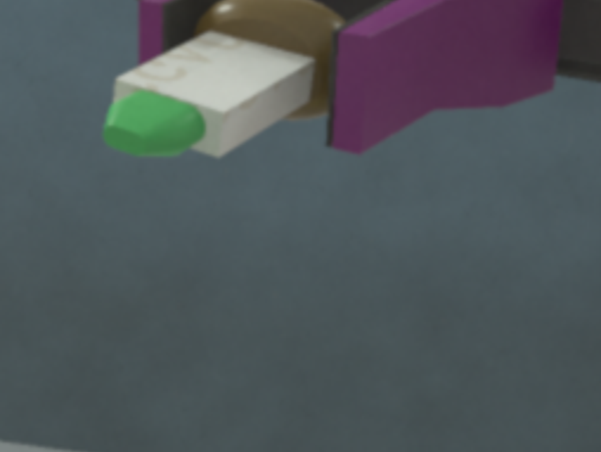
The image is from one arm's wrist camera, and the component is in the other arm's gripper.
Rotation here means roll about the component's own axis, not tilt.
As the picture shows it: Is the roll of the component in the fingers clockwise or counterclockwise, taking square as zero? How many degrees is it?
5° clockwise

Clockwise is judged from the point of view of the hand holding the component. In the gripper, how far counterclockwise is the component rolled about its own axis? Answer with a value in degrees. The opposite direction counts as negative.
5

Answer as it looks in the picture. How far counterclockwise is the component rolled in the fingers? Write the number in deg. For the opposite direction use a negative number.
-5

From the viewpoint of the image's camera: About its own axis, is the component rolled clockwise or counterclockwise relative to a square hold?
Clockwise
